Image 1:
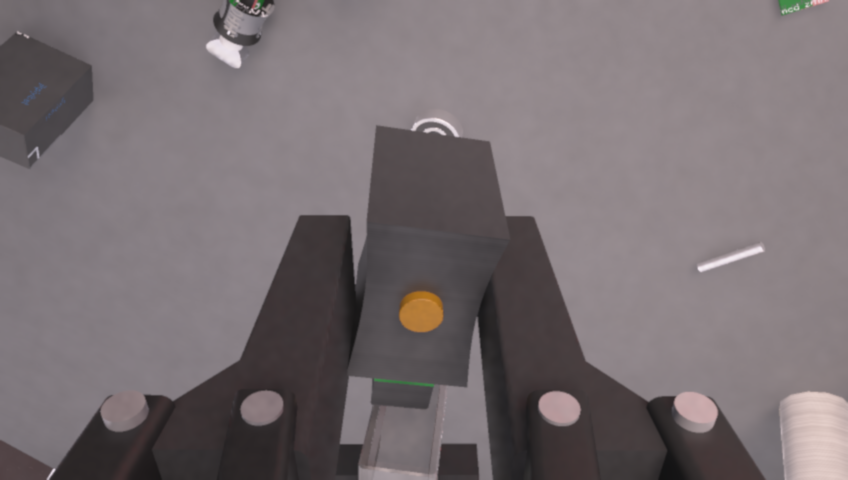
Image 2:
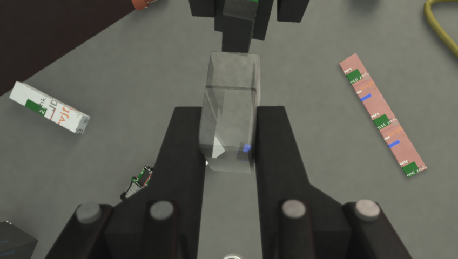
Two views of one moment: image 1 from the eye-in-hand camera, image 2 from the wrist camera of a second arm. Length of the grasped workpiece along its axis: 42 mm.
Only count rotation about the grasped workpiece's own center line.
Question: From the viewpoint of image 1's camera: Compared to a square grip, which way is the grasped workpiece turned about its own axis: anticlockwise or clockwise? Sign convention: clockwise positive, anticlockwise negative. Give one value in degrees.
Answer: -1

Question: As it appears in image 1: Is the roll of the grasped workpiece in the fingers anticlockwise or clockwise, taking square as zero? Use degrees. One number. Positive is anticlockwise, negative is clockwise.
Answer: 1

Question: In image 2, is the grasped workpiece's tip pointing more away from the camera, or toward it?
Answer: toward
